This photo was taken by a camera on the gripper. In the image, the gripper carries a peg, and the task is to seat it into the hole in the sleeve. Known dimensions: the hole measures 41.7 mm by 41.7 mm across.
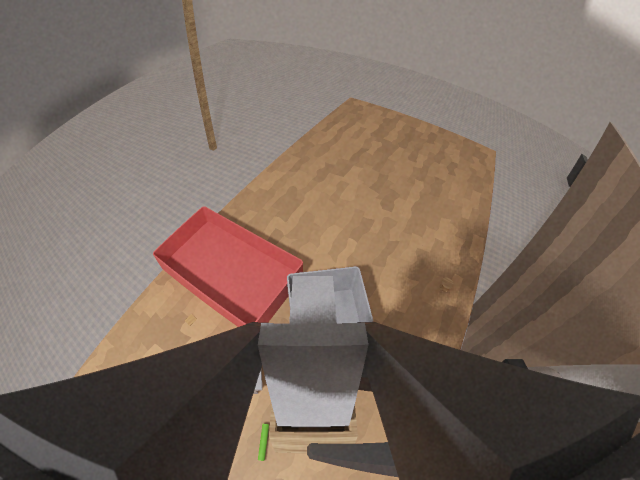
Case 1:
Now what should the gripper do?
It's lined up and straight, so guide it straight in.
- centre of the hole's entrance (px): (313, 400)
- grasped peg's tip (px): (313, 396)
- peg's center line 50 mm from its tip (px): (313, 347)
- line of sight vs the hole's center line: 27°
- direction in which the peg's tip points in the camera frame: [0.00, 0.84, 0.54]
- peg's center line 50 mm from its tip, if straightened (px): (313, 347)
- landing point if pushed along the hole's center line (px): (313, 400)
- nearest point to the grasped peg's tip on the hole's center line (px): (313, 396)
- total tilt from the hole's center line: 0°
